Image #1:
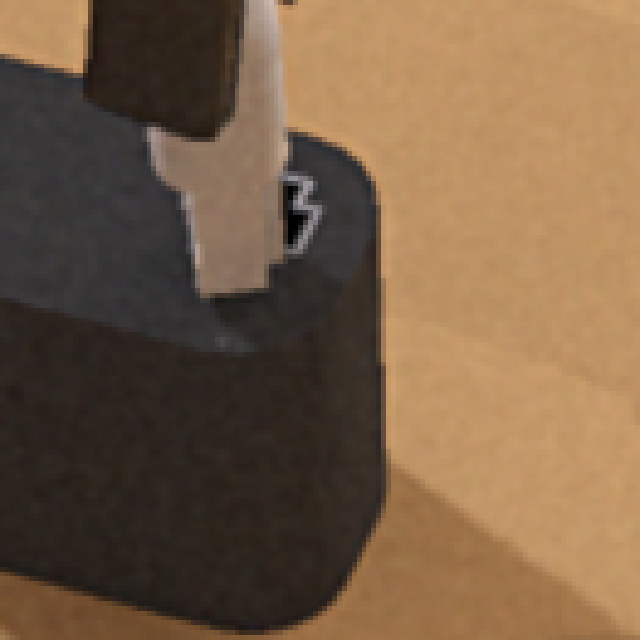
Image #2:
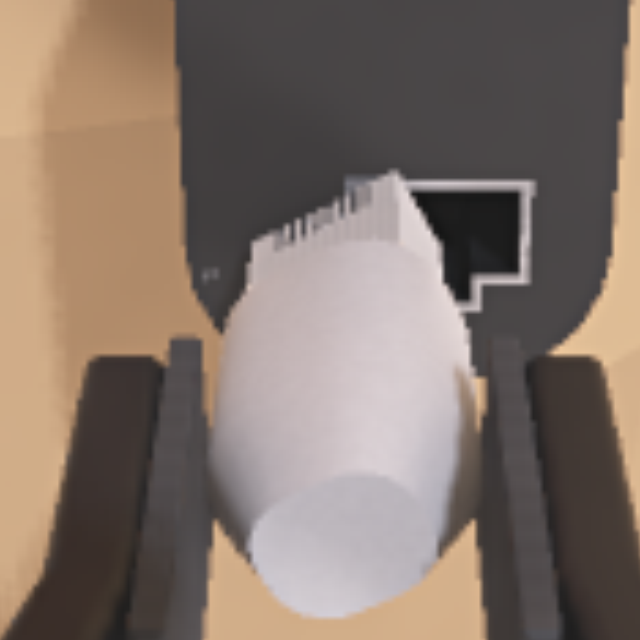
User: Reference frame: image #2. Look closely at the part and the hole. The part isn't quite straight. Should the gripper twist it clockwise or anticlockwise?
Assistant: clockwise
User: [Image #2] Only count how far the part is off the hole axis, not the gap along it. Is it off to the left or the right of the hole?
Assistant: left
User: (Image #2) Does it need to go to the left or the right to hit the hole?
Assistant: right
